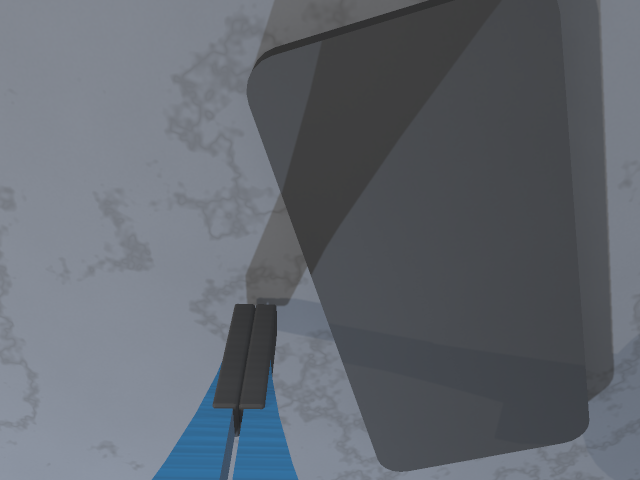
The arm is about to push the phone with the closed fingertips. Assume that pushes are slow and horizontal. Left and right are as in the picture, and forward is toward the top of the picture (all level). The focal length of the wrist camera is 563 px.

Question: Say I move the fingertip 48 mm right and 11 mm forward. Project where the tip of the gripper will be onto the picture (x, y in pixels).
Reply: (430, 287)

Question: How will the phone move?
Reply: It slides along with almost no turn.

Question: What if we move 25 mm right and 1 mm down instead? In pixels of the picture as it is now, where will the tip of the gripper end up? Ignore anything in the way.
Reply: (344, 317)

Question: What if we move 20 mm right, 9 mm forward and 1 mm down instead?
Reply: (328, 289)
